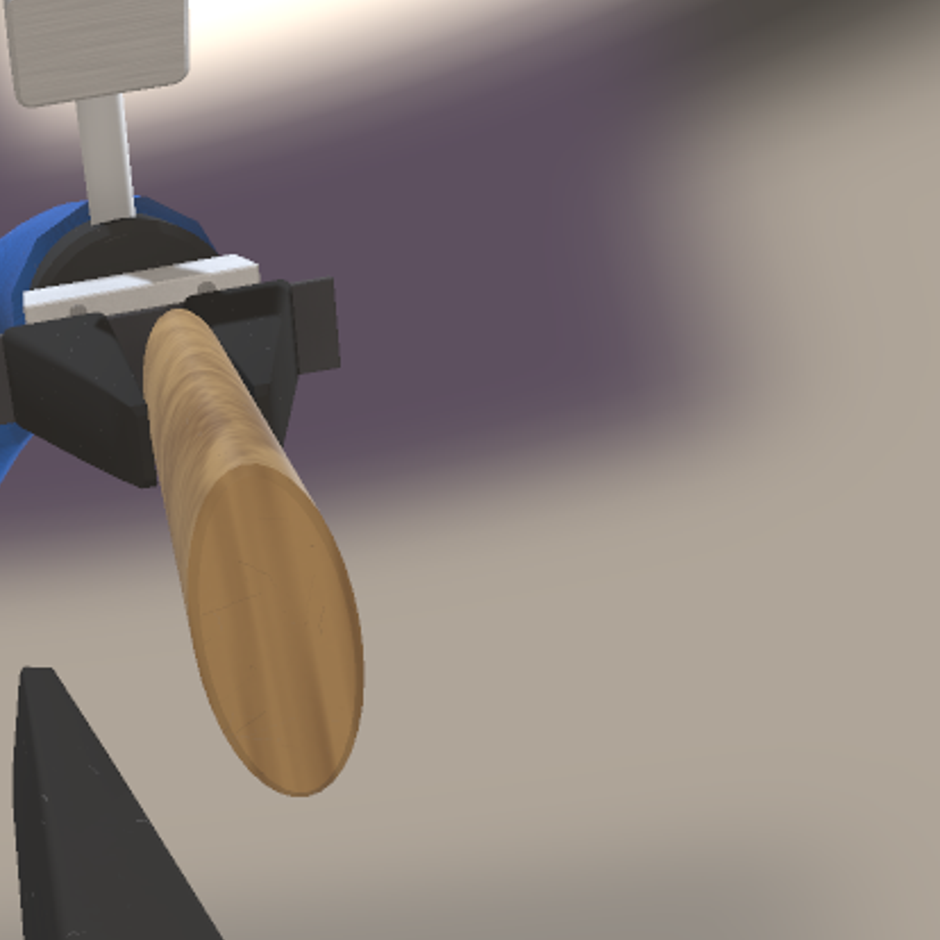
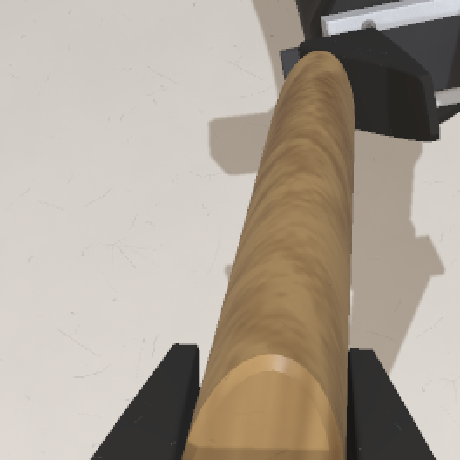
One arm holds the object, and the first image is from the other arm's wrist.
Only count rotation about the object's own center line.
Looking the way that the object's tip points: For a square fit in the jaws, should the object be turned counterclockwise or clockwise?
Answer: counterclockwise
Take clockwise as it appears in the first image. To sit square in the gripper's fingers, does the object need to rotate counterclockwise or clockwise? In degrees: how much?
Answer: clockwise, 4.7°
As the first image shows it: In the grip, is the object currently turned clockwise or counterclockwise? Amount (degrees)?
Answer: counterclockwise, 4.7°
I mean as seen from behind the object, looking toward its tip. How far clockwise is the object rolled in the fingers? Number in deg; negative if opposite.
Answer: 4.7
